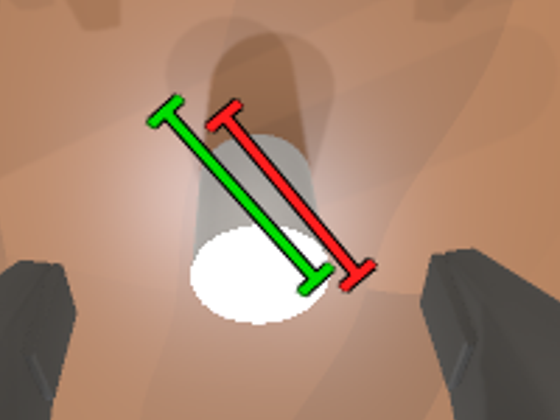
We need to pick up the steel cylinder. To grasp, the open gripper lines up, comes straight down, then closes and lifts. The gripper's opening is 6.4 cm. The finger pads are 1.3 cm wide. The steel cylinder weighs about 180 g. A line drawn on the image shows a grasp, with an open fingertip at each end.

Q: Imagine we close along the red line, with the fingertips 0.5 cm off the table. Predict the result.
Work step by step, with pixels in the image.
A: Open fingertips: (224, 115) and (357, 275)
Way in: clear.
The fingers overlap it by 3.0 cm from their tips.
Width at the pads: 2.8 cm
Once gripped, the pads press on it about 5° from head-on.
Weight: about 180 g
Center of mass: (257, 225), 0.7 cm horizontally from the middle of where it's gripped
The pads can hold that.
Answer: It's held firmly, and lifts cleanly.
